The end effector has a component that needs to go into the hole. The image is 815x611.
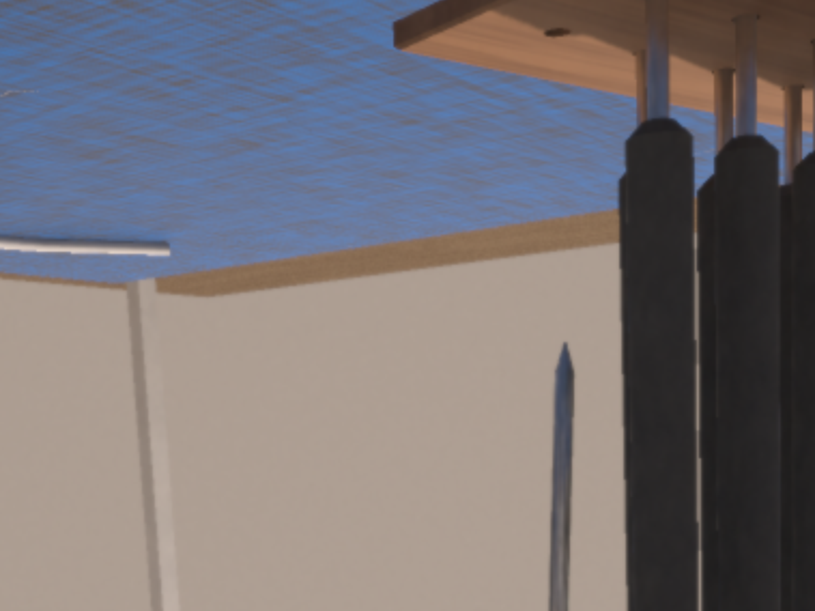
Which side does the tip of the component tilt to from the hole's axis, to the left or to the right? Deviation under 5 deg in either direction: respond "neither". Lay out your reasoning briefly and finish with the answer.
Tip at (565, 342)
20 mm back along its center line: (560, 545)
If it were straight, that would be at (570, 545)
The difference has a component of 10.8 px to the left
At about 10.03 px/mm, that's 10.8 / 10.03 = 1.1 mm
Its back end leans asin(1.1 / 20) = 3° that way, so its tip points to the right
Answer: neither
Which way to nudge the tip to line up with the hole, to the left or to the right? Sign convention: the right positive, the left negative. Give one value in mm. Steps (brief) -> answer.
Tip at (565, 342), hole at (557, 32)
Gap along the axis ≈ 28.6 mm
Pushed straight in, it lands at (557, 32)
Its miss has a component of 0.0 px to the right
Scale that way ≈ 10.65 px/mm
Offset = 0.0 / 10.65 = 0.0 mm
Answer: 0.0
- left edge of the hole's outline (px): (543, 33)
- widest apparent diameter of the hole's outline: 27 px
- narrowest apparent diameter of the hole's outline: 9 px
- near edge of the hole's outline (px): (557, 28)
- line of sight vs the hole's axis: 73 deg
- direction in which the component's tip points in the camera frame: [0.01, -0.99, -0.14]
